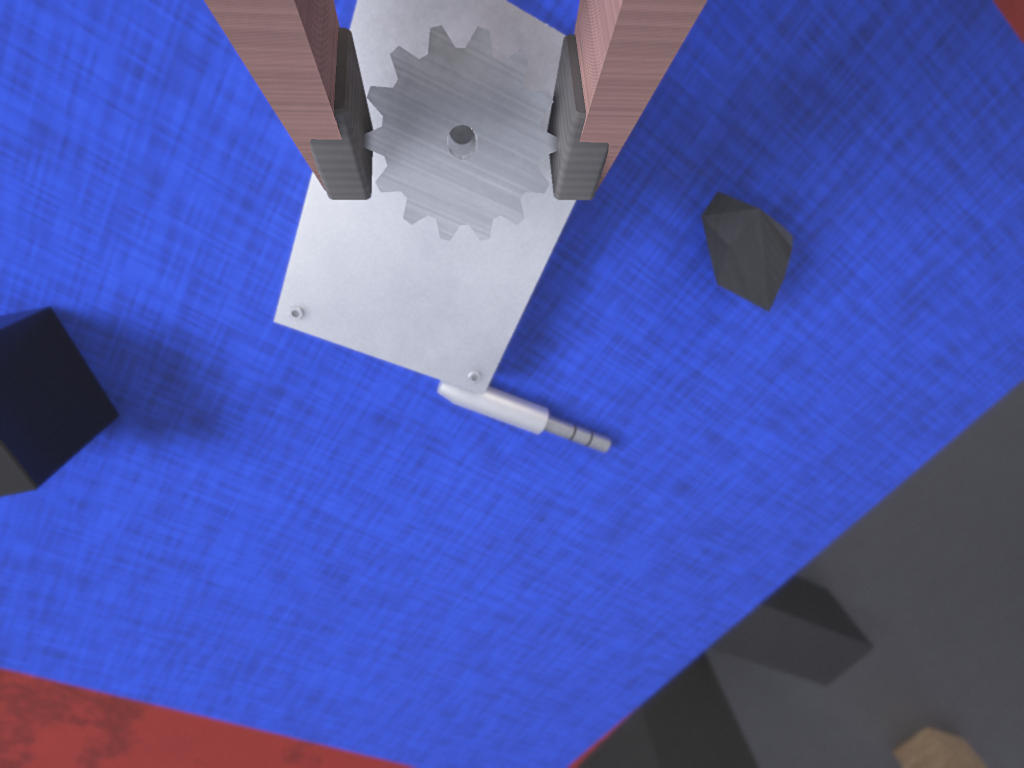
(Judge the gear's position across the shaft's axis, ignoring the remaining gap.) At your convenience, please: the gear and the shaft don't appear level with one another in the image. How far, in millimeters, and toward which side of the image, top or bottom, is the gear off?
Toward the bottom, 2 mm
